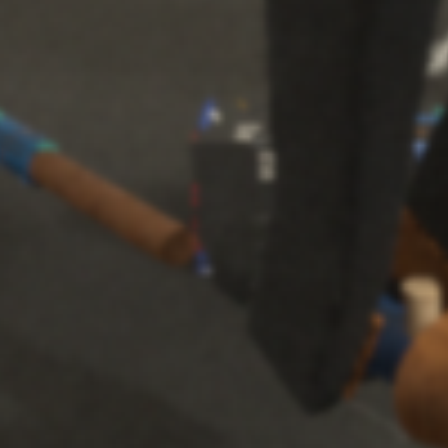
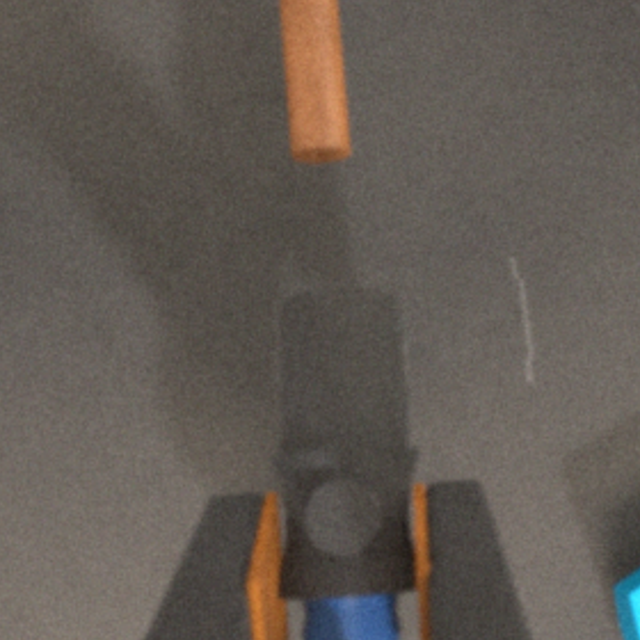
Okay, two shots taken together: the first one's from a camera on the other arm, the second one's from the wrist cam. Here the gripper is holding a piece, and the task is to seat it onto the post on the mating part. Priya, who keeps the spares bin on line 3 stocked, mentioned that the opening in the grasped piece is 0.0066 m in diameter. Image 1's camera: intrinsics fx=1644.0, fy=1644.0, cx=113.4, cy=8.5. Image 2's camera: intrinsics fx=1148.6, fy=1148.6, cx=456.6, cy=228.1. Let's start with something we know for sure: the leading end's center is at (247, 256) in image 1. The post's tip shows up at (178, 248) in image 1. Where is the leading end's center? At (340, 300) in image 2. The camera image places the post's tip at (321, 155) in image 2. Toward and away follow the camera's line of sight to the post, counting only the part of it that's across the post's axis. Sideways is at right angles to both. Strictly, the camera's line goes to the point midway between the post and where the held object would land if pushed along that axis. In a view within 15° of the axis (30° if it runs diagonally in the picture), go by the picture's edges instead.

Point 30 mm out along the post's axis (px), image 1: (306, 326)
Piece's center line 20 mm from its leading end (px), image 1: (333, 308)
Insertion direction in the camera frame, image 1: [-0.54, -0.23, 0.81]
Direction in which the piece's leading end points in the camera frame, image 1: [-0.49, -0.21, 0.85]
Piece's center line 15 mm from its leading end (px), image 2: (345, 455)
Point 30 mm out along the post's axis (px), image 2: (345, 444)
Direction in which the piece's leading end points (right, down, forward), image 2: [-0.06, -0.97, 0.23]
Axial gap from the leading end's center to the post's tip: 16 mm
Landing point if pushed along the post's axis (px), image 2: (326, 142)
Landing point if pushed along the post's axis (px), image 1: (181, 218)
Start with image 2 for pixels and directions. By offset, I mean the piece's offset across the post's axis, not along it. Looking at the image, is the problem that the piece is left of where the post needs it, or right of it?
It's right of it.
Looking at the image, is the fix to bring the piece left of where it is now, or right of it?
The fix is to bring it left.
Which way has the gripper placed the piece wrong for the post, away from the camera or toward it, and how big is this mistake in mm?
Toward the camera, 5 mm.
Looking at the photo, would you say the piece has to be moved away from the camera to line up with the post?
Yes
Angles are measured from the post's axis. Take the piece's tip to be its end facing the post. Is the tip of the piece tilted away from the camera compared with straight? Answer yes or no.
yes
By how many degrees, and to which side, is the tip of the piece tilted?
2.8° to the right
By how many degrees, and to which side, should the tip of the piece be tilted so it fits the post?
2.8° to the left
